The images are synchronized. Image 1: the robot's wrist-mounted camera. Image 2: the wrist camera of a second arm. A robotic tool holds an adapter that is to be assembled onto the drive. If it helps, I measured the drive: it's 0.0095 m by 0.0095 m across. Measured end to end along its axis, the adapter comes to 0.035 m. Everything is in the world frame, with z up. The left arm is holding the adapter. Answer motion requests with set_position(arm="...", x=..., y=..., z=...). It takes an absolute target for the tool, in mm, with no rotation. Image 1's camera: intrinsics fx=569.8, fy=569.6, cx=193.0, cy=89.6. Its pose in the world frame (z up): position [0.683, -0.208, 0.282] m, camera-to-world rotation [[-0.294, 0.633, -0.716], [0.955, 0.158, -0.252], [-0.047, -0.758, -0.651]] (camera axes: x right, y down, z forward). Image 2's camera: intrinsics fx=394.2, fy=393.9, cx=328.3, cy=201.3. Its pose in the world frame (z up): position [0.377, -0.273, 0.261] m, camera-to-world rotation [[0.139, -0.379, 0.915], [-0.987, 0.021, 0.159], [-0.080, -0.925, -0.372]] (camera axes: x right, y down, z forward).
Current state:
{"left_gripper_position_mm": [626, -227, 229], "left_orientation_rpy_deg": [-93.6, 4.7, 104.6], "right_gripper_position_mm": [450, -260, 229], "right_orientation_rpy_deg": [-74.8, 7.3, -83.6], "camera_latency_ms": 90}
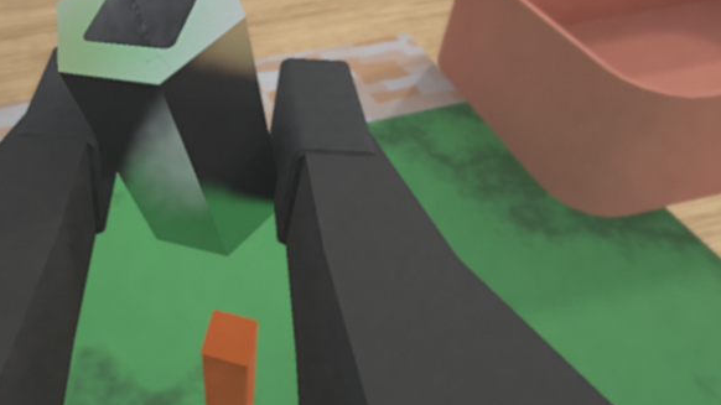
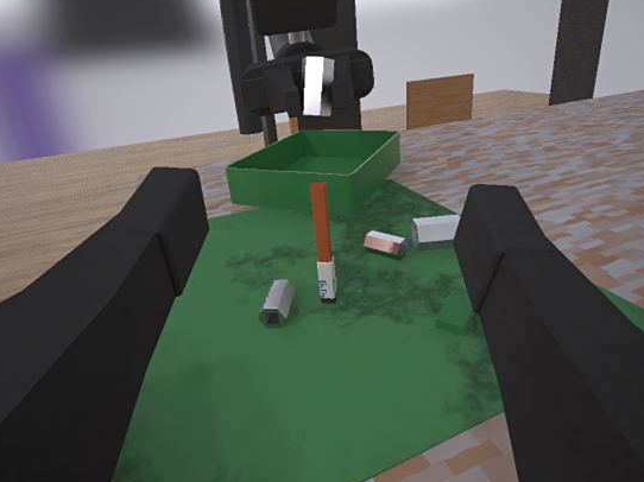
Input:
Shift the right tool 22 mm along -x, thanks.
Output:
set_position(arm="right", x=428, y=-260, z=229)
